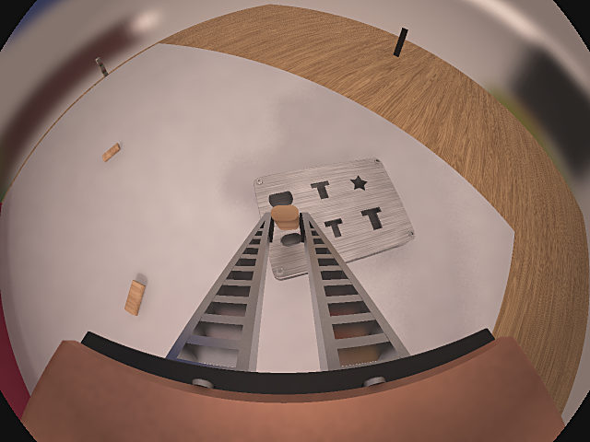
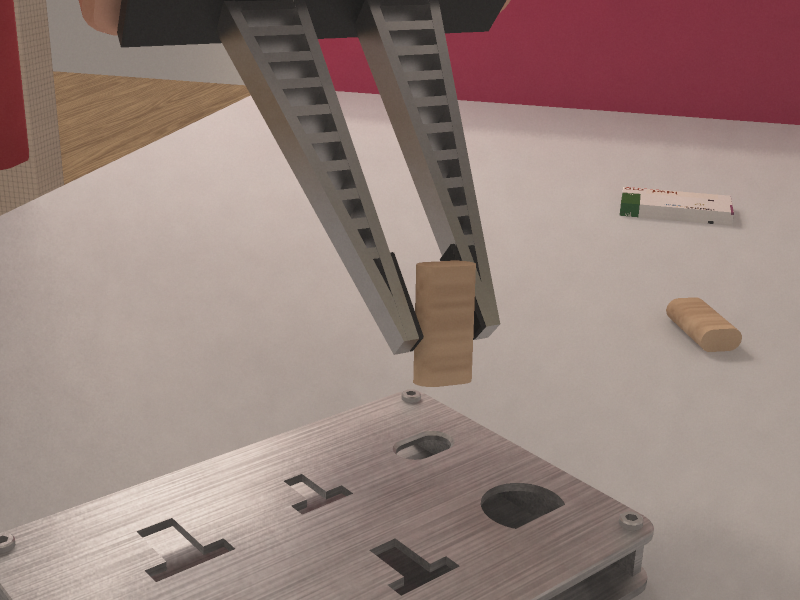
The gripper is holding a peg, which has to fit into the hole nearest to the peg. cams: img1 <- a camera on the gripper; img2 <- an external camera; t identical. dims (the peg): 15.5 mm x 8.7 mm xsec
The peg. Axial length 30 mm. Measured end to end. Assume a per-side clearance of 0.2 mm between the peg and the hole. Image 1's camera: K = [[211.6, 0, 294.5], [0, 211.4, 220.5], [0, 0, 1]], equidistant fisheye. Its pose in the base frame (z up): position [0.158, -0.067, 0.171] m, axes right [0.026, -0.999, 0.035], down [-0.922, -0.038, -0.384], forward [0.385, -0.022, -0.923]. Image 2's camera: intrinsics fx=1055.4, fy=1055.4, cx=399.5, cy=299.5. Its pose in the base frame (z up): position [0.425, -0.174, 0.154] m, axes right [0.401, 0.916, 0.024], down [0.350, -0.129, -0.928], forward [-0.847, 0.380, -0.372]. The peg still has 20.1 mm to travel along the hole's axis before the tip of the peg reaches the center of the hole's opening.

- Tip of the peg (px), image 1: (288, 223)
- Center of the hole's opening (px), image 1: (291, 238)
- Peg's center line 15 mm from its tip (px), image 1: (286, 218)
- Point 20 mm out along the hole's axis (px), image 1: (291, 229)
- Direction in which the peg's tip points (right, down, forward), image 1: [0.05, 0.21, 0.98]
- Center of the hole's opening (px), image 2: (423, 444)
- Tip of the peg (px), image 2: (442, 381)
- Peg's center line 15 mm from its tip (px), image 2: (444, 322)
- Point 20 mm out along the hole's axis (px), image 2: (426, 375)
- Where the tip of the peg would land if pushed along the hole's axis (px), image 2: (439, 451)
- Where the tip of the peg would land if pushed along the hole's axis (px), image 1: (288, 233)
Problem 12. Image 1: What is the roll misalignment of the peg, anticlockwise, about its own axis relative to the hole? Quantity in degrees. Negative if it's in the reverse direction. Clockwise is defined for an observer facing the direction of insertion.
-13.6
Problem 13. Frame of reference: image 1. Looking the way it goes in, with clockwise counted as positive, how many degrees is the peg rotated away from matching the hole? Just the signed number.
+13.6
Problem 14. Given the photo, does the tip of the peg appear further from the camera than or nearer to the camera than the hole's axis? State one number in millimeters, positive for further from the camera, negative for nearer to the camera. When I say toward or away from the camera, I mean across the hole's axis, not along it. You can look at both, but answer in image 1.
4.4
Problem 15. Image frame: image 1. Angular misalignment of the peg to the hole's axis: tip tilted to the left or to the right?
Right
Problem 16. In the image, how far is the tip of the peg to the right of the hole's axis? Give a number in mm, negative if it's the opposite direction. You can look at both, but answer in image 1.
-2.5
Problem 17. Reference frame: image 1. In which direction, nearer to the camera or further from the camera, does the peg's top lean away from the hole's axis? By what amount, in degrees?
Nearer, 10.4°
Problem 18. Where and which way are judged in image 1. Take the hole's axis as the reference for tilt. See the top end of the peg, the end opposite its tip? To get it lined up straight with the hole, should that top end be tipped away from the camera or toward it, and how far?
Away from the camera, 10.4 degrees.
